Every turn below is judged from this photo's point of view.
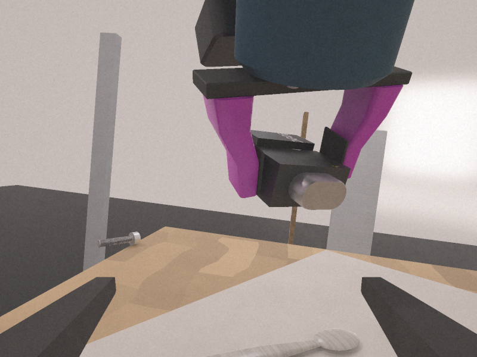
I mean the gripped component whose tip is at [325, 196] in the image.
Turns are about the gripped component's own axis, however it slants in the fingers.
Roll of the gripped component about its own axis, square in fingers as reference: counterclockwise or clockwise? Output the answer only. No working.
clockwise

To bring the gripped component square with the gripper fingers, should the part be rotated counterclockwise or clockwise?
counterclockwise
